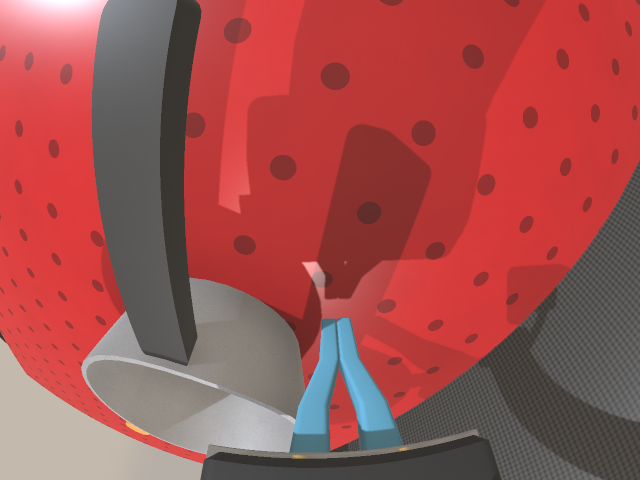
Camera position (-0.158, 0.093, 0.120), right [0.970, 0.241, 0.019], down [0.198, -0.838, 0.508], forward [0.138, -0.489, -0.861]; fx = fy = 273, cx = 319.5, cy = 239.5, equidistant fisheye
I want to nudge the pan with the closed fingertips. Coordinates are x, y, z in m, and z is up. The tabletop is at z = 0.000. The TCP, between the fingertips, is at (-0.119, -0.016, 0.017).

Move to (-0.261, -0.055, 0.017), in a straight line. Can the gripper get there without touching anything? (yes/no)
no
